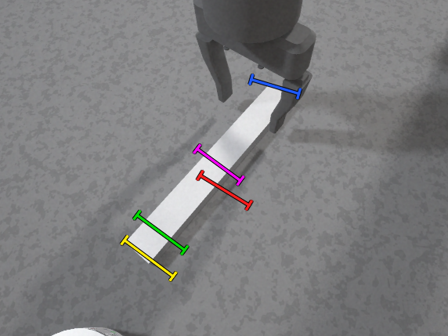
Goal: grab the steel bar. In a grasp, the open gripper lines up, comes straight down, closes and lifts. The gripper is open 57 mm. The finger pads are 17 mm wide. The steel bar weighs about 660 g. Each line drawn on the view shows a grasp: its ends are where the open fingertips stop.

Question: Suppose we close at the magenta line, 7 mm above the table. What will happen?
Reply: It's held firmly, and lifts cleanly.
